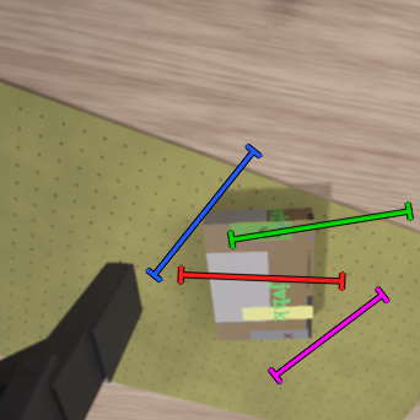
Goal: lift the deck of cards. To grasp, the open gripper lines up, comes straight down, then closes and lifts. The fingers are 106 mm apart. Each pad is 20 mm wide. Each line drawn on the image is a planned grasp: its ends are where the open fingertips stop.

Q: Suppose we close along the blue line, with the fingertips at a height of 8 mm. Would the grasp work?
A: No.
